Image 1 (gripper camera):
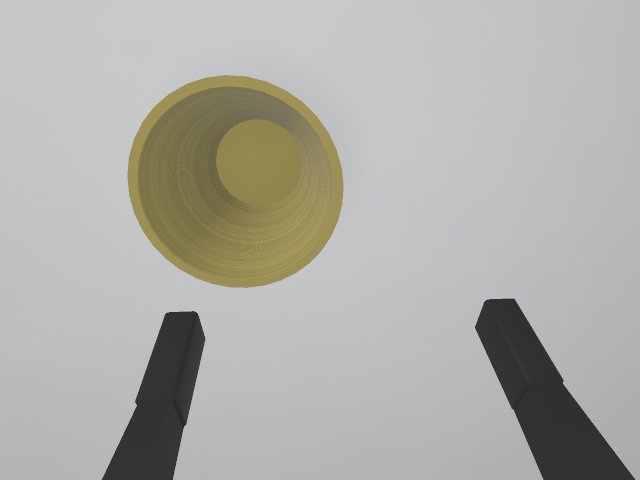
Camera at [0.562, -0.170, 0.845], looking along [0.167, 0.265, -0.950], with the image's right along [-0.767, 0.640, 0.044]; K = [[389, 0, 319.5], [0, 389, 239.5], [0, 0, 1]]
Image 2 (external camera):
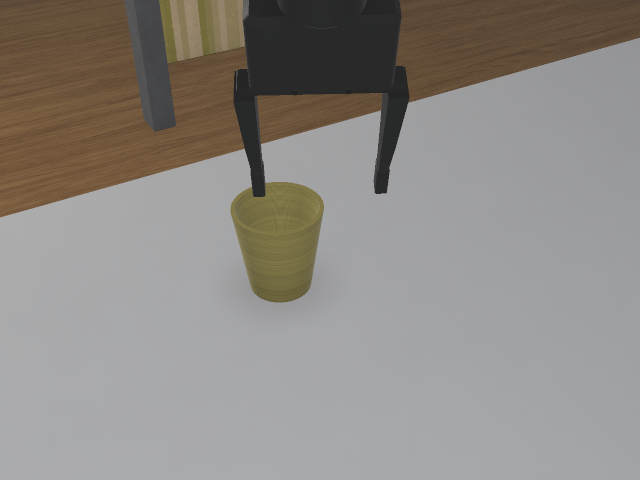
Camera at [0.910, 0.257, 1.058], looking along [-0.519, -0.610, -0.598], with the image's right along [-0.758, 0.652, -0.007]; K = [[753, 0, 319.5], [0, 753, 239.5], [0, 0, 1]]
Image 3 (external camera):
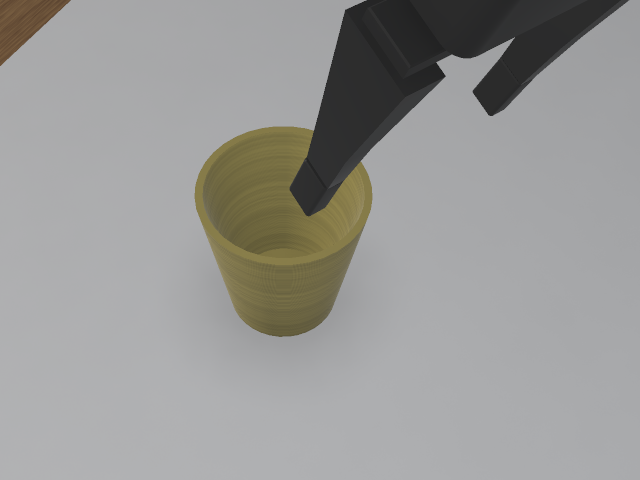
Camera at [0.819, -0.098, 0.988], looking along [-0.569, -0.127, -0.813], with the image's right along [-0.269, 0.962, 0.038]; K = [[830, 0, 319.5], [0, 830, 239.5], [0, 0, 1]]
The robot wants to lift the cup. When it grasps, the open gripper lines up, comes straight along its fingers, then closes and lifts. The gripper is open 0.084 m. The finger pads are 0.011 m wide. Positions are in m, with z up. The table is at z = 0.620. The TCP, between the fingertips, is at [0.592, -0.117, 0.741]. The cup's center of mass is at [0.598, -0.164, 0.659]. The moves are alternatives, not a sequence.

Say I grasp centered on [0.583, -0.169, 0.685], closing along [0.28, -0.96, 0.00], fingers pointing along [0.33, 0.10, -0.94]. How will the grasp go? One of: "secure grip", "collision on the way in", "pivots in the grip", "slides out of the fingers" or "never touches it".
secure grip

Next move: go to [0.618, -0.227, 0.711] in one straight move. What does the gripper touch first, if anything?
Nothing

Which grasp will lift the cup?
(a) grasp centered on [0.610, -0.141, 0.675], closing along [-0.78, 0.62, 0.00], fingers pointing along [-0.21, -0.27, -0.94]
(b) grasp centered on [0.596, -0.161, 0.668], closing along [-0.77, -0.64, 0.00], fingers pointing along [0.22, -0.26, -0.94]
(b)

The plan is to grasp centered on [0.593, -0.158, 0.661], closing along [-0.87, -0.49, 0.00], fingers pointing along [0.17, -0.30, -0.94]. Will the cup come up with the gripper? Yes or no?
Yes

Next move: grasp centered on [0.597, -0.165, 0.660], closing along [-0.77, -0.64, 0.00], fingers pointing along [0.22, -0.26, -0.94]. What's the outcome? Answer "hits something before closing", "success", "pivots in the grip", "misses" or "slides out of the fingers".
success

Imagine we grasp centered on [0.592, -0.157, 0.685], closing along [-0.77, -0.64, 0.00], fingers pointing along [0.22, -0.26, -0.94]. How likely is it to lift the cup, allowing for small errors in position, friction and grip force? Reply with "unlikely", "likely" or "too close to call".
likely
